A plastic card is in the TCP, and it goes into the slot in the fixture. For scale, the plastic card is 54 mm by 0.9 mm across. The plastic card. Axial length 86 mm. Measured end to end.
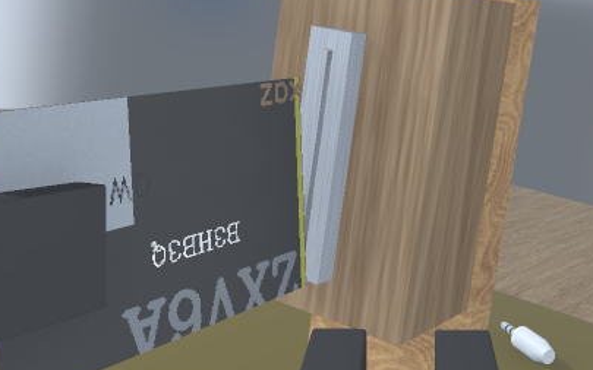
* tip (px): (302, 182)
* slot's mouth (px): (314, 155)
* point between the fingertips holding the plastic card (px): (72, 241)
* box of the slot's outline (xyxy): [298, 54, 330, 254]
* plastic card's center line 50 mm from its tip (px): (149, 222)
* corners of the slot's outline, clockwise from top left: (325, 54), (330, 55), (303, 254), (298, 252)
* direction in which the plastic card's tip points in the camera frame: [0.55, -0.09, 0.83]
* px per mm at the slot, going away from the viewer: 3.2
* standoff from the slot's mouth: 3 mm
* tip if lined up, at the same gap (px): (306, 156)
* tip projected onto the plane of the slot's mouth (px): (309, 181)
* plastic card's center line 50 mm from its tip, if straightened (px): (160, 208)
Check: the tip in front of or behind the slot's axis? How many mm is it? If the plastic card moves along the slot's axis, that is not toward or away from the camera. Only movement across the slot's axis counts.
behind, 3 mm
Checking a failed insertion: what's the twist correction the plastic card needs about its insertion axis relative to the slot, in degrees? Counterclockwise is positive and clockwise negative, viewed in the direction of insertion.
-9°
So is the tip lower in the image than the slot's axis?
yes
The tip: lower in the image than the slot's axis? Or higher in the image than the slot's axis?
lower
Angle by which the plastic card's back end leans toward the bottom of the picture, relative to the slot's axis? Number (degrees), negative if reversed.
3
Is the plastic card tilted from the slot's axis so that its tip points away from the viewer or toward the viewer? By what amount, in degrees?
toward, 4°
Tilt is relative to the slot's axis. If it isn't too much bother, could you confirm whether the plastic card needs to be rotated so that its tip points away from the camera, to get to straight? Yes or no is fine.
Yes
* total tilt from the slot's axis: 5°
